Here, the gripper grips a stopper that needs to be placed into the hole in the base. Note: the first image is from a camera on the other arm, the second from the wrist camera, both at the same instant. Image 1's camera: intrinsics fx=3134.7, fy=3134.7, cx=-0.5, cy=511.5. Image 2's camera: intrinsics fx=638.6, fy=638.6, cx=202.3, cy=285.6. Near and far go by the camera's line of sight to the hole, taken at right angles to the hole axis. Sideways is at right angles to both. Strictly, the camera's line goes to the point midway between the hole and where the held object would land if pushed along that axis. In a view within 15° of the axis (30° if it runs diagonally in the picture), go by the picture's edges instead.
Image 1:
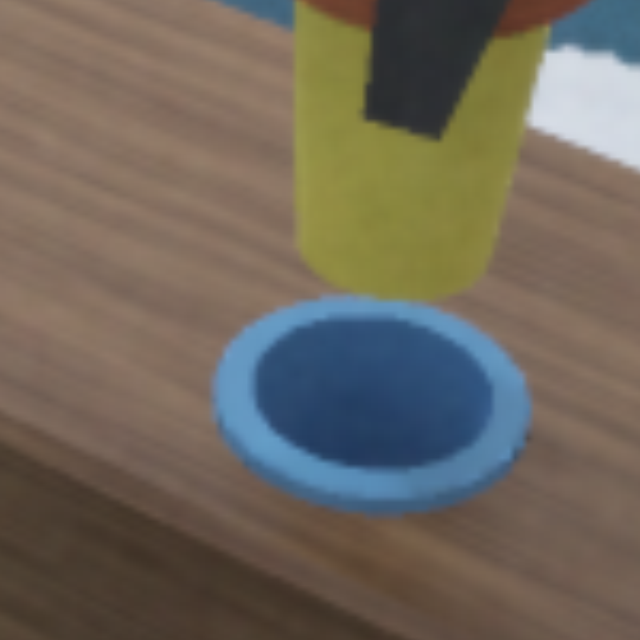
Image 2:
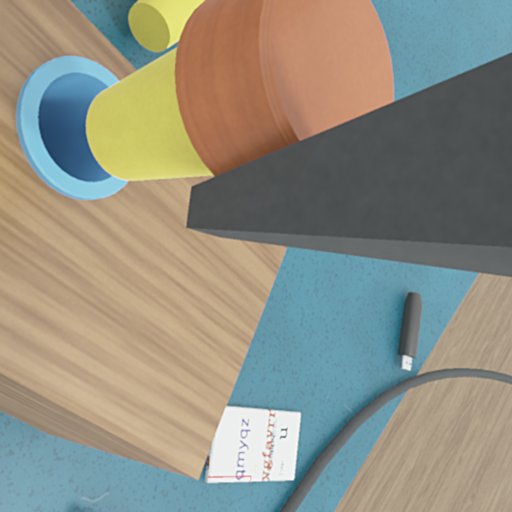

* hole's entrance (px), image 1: (372, 390)
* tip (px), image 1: (393, 242)
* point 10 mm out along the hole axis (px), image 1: (383, 300)
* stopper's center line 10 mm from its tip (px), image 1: (405, 145)
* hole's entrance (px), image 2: (86, 127)
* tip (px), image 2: (125, 134)
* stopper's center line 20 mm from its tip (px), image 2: (202, 110)
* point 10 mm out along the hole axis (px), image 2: (117, 117)
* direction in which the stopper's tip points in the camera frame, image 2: [-0.69, 0.01, 0.73]
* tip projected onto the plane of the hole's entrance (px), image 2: (84, 146)
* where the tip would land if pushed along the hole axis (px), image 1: (378, 363)
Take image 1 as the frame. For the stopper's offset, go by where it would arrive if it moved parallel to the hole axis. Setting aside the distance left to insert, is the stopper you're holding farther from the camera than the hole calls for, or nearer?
Farther
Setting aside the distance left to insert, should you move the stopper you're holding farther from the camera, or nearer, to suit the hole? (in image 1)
Nearer
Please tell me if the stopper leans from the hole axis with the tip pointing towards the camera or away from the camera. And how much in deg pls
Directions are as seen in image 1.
0°
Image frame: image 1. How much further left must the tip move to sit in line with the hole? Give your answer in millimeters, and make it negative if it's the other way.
0.3
